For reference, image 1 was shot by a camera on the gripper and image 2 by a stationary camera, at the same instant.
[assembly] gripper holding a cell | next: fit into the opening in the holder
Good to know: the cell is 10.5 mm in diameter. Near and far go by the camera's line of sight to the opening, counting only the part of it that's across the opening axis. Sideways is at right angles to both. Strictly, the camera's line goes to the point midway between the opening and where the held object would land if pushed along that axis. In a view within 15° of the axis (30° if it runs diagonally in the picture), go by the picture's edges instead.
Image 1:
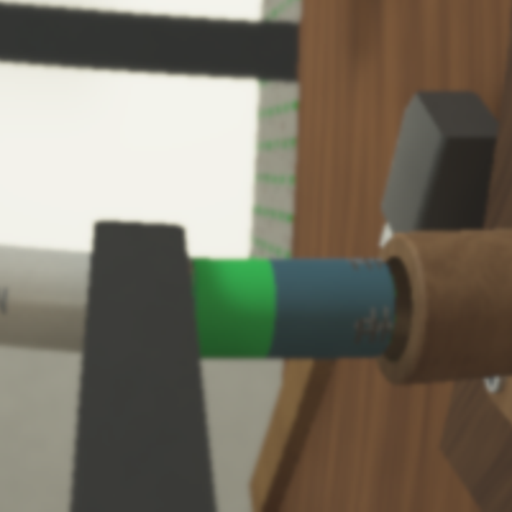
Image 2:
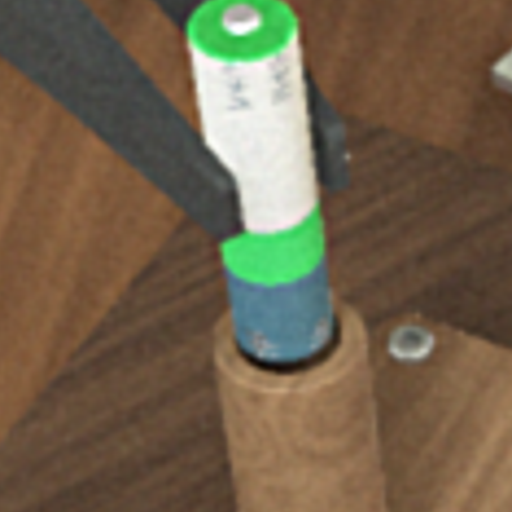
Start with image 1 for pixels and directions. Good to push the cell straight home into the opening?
Yes. It's lined up and straight, so guide it straight in.
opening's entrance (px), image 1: [393, 309]
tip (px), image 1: [380, 307]
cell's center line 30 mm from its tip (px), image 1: [84, 302]
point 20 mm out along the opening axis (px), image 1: [201, 309]
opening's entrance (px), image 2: [288, 335]
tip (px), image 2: [284, 327]
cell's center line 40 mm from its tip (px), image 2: [246, 54]
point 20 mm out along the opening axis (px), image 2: [270, 204]
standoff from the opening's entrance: 1.5 mm
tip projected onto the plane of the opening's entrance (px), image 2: [285, 337]
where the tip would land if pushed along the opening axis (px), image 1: [393, 307]
